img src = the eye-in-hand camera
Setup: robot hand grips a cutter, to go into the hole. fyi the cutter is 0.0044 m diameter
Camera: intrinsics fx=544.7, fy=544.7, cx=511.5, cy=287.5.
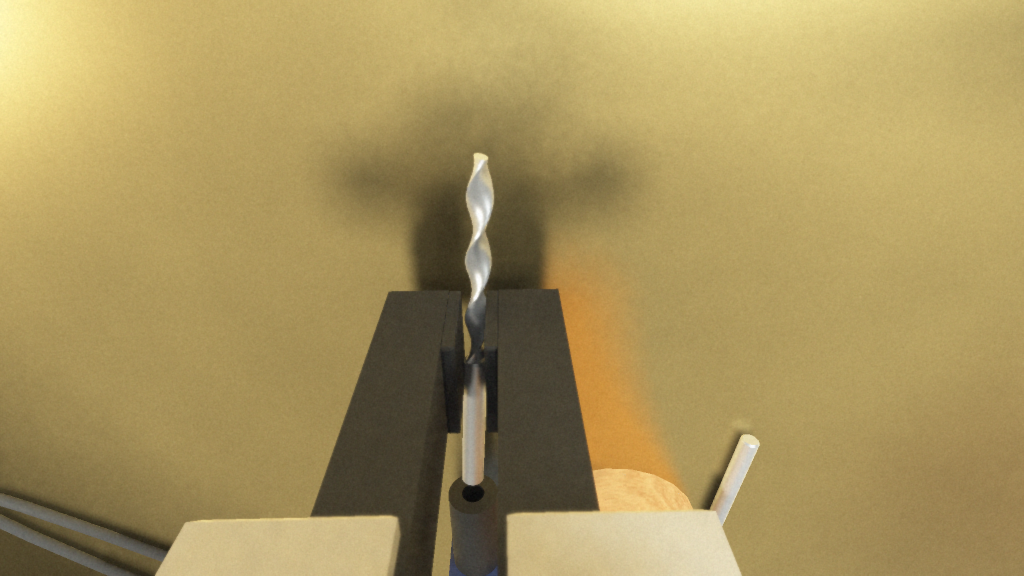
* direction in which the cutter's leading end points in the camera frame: [-0.05, 0.89, 0.46]
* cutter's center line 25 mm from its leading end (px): (475, 381)
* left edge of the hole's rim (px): (462, 494)
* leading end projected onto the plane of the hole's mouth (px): (473, 492)
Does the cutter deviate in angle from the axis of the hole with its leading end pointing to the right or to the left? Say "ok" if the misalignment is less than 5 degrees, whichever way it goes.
ok
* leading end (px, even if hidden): (472, 478)
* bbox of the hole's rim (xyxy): [462, 483, 484, 502]
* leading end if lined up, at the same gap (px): (472, 478)
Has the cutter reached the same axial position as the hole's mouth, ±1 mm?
no
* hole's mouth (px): (473, 492)
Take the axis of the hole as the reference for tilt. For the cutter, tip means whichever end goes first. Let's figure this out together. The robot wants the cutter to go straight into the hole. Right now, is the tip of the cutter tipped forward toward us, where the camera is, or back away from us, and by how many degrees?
Forward toward us, 2 degrees.
